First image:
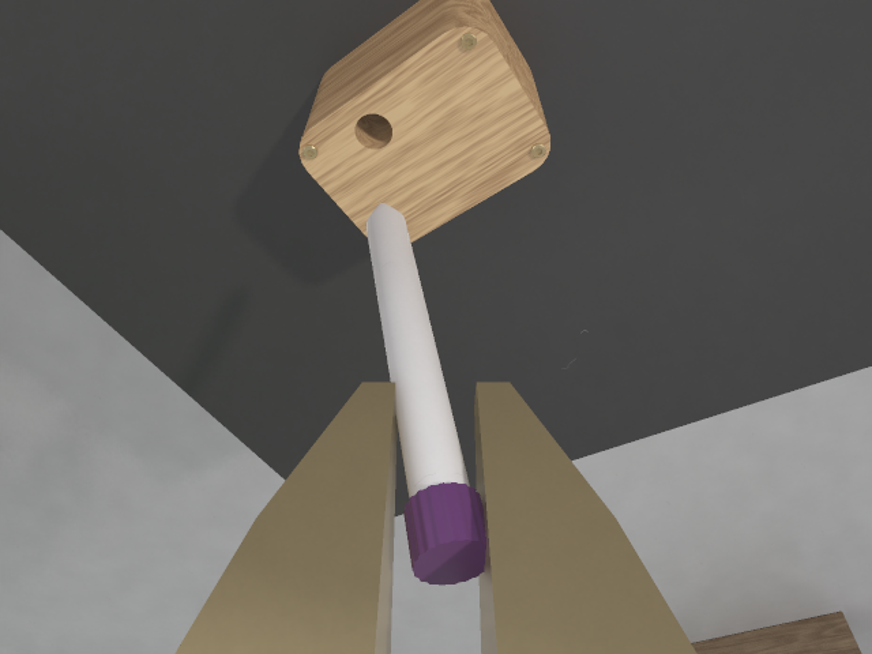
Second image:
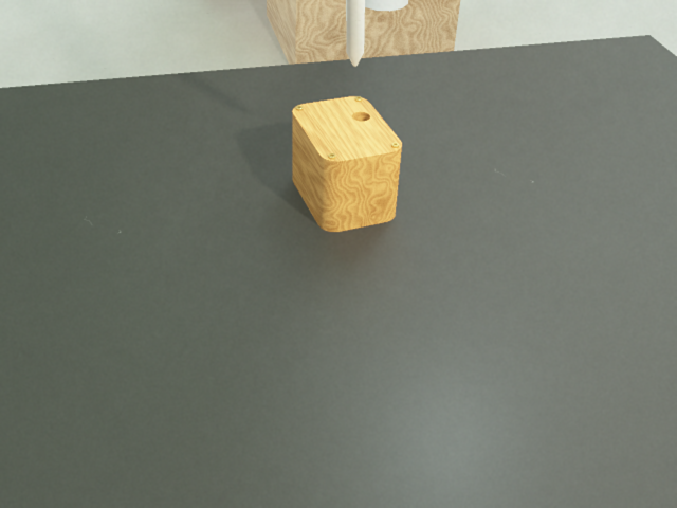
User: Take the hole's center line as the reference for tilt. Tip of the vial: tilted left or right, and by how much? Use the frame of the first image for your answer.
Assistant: Left by 9°

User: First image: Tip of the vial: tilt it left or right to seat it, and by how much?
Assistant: Right by 9°

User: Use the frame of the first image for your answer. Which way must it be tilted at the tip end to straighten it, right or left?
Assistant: right

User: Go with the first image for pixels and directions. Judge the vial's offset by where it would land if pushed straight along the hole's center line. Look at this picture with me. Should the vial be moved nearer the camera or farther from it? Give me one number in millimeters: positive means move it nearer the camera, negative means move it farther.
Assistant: +4 mm

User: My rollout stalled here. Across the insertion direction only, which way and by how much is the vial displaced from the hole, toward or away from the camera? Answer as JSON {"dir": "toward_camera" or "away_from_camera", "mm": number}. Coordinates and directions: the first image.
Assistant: {"dir": "away_from_camera", "mm": 4}

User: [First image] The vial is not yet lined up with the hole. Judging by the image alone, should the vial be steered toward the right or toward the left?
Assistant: Toward the left

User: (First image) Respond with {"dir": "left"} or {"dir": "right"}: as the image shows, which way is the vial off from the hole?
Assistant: {"dir": "right"}

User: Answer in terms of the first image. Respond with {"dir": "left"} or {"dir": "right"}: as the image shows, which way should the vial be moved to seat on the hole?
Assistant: {"dir": "left"}
